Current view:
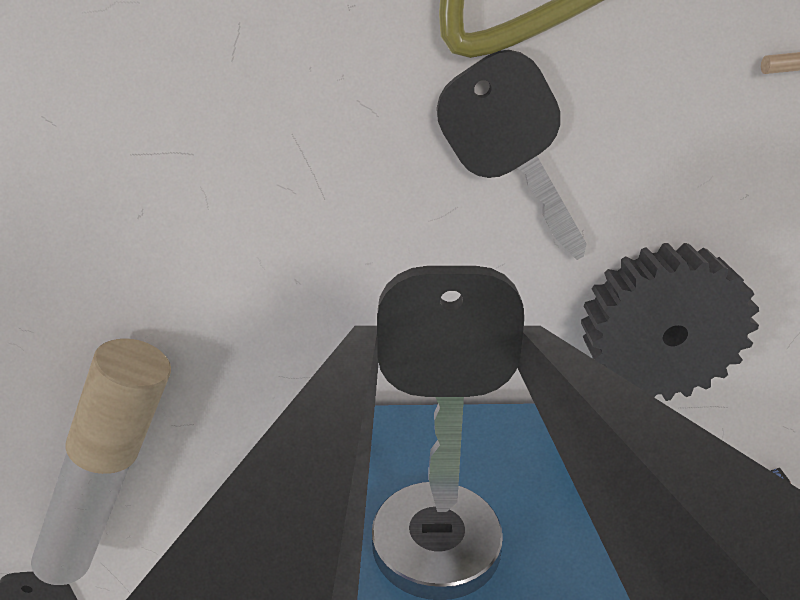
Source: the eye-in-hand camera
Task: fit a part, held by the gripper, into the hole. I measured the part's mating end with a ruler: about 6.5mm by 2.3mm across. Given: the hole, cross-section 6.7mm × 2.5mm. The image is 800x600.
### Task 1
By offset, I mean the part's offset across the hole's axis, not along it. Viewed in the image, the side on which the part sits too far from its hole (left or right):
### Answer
Right
